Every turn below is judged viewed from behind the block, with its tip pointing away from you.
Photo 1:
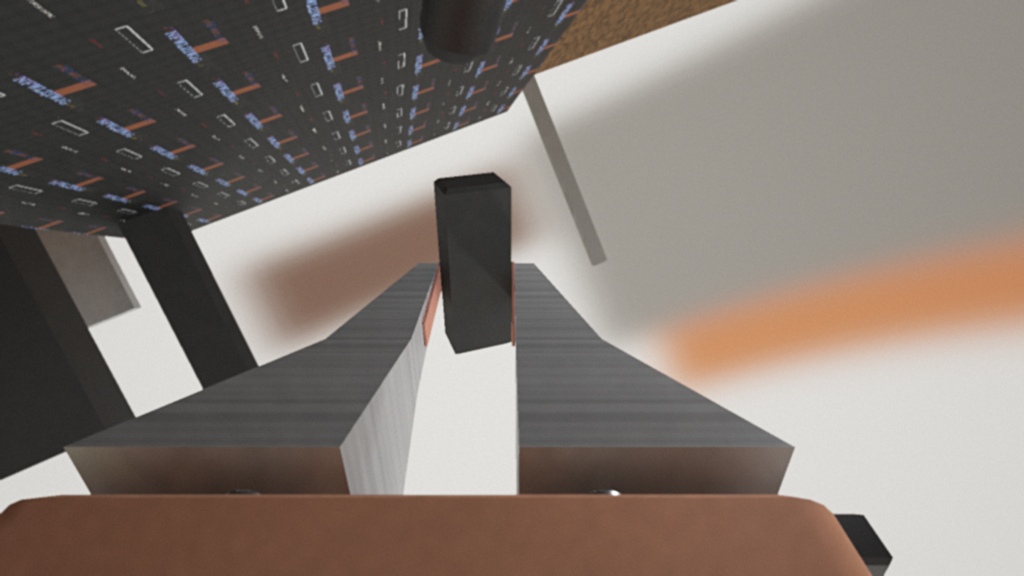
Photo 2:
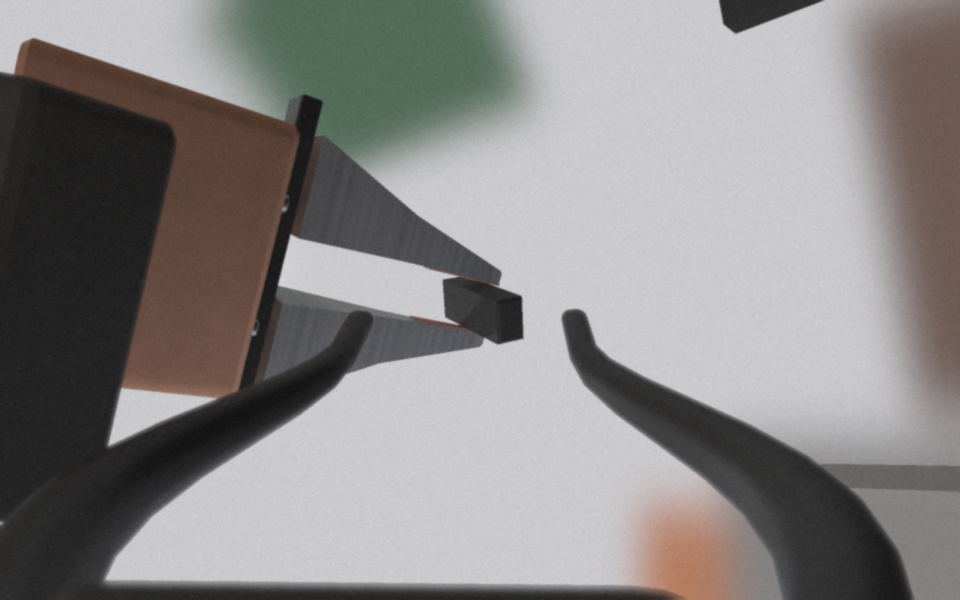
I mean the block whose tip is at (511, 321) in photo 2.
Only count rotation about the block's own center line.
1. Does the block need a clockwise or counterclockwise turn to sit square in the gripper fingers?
Counterclockwise
